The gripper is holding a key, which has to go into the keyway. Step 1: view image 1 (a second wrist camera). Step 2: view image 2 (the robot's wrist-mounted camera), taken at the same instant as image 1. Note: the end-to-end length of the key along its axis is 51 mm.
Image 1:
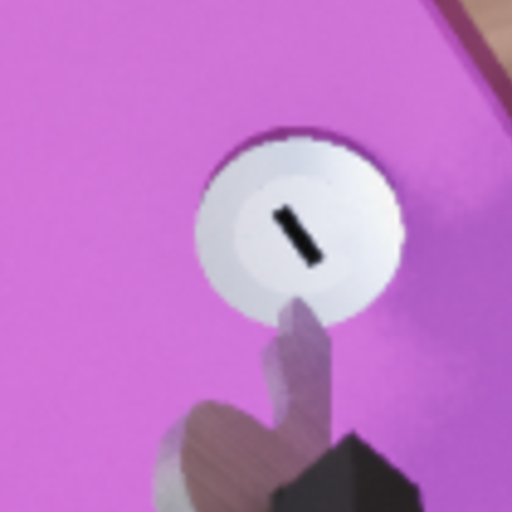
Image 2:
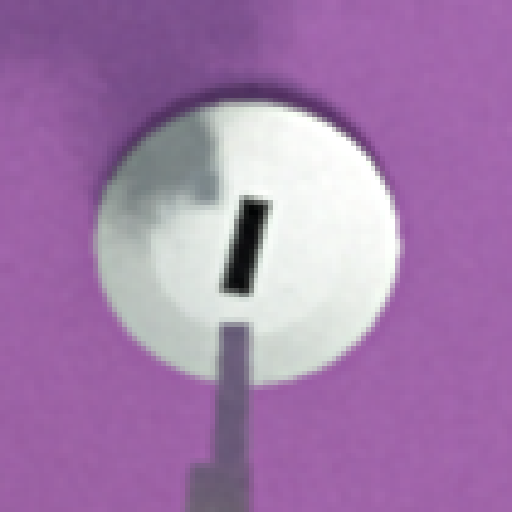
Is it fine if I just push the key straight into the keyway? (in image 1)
Not yet. Twist the key 12 degrees clockwise, as seen from its rear end. Then slide it straight in.
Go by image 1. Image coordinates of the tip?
[297, 307]
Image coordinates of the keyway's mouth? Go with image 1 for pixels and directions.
[298, 236]
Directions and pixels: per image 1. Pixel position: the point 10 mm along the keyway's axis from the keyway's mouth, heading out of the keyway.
[298, 276]
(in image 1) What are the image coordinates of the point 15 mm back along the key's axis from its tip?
[293, 383]
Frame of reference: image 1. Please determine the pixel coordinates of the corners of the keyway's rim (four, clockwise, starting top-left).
[269, 213], [287, 202], [328, 258], [309, 269]
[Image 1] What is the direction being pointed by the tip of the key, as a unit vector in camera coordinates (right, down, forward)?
[0.01, -0.26, 0.97]
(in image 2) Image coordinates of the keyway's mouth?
[245, 246]
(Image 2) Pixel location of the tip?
[237, 352]
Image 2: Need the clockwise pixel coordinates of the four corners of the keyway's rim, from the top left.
[241, 193], [273, 200], [250, 298], [219, 291]
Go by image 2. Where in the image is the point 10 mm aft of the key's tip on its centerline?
[233, 427]
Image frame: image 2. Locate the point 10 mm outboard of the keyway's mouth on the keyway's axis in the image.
[240, 305]
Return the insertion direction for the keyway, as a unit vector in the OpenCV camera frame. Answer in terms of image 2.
[0.02, -0.25, 0.97]
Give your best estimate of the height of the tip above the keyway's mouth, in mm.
17
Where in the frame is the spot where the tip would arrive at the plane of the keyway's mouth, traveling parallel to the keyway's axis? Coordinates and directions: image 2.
[246, 246]
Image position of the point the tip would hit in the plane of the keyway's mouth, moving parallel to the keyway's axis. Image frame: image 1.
[298, 236]
